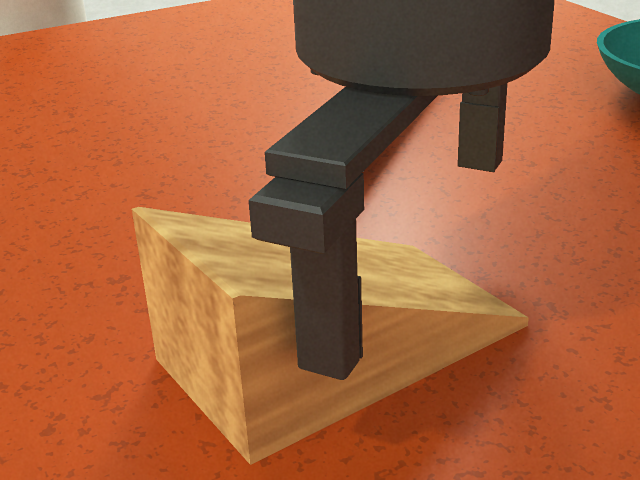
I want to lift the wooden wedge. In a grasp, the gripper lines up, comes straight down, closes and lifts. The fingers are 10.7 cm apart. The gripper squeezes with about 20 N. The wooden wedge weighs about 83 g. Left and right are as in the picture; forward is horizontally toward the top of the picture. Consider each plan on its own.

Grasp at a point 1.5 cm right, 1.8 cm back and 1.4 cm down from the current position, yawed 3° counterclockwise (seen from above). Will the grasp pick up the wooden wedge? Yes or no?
No

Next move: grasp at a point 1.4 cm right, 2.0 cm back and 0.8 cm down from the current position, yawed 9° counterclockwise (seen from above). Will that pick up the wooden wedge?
No.

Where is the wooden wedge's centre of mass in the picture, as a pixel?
[301, 312]
